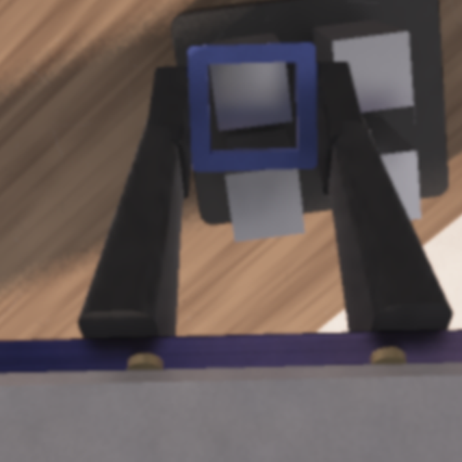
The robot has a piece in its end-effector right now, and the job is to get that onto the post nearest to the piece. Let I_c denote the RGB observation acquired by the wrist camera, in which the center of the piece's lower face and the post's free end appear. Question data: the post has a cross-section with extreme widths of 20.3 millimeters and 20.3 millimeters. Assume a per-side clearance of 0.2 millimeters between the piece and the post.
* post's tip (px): (250, 89)
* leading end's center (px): (252, 106)
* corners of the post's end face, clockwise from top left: (208, 57), (283, 47), (292, 121), (218, 130)
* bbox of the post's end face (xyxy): [208, 47, 292, 130]
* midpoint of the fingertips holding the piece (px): (252, 92)
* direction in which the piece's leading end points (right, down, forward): [0.01, -0.11, 0.99]
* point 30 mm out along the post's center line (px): (255, 115)
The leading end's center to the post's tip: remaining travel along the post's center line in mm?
Hard to tell from nearly end-on: roughly 16 to 33 mm. A side view would help.
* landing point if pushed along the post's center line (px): (250, 90)
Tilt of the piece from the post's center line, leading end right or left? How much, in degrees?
1° right
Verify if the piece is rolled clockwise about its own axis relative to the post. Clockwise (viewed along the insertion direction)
yes
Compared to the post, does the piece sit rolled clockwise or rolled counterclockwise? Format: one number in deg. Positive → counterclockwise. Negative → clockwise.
-6
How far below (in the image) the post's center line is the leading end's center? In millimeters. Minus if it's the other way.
0
